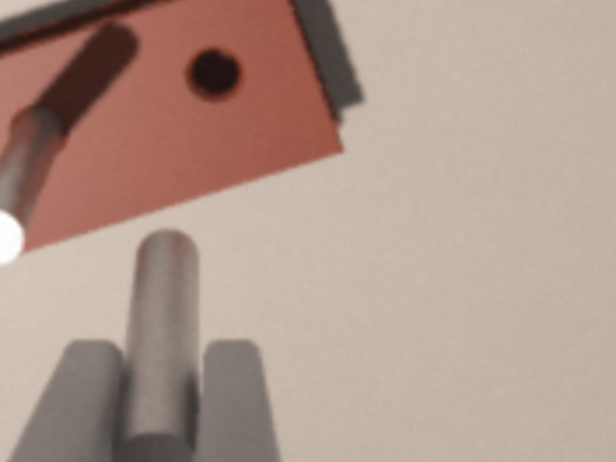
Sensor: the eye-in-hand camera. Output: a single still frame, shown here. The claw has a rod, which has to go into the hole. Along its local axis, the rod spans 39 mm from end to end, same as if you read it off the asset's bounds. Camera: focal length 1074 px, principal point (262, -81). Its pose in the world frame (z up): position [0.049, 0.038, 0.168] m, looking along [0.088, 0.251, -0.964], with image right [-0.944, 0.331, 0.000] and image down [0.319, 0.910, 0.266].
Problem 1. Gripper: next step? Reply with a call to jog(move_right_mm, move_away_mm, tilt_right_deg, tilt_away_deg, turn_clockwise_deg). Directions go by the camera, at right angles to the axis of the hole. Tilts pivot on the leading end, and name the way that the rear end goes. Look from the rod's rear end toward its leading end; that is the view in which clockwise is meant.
jog(3.3, -6.2, -3, 7, 0)

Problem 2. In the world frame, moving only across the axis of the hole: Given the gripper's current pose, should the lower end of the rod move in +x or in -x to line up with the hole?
-x

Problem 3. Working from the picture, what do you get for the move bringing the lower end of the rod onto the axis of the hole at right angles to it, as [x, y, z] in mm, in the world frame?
[-5.8, -4.0, 0.0]

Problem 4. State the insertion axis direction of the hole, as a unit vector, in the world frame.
[0.00, 0.00, -1.00]

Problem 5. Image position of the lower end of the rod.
(167, 258)

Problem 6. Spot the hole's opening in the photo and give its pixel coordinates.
(215, 74)

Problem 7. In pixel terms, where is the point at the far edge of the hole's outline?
(212, 97)

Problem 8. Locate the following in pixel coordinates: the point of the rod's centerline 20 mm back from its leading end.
(161, 348)

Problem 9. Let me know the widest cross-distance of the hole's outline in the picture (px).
51 px

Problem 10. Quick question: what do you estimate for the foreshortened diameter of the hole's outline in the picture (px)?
47 px

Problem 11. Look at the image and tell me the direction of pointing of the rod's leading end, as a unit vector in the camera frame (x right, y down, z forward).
[-0.06, -0.16, 0.99]

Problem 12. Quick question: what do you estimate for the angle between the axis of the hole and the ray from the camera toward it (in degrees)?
23.8 deg

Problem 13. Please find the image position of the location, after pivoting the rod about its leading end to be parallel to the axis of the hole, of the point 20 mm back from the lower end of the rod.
(150, 367)

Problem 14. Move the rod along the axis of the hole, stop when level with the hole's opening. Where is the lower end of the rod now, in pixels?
(189, 107)
